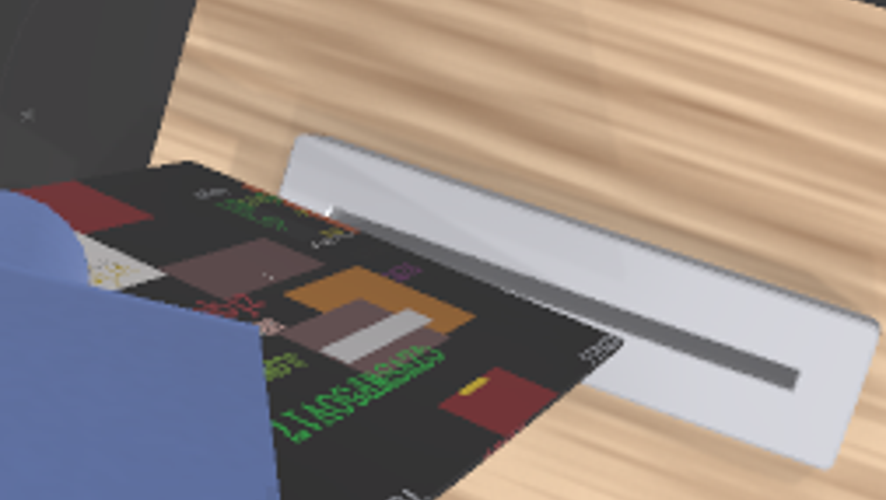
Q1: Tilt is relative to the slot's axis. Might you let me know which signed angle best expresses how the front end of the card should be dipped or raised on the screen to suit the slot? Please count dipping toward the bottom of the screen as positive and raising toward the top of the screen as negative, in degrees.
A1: +5.5°
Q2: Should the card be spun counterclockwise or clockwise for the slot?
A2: Counterclockwise
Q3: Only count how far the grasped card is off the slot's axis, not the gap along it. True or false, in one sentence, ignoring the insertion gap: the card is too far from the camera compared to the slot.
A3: True, it is too far from the camera.
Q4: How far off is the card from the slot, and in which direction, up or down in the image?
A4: 8 mm up
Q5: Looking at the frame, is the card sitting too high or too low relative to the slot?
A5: Too high
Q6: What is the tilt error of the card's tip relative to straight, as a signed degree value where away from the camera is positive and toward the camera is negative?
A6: -4.7°
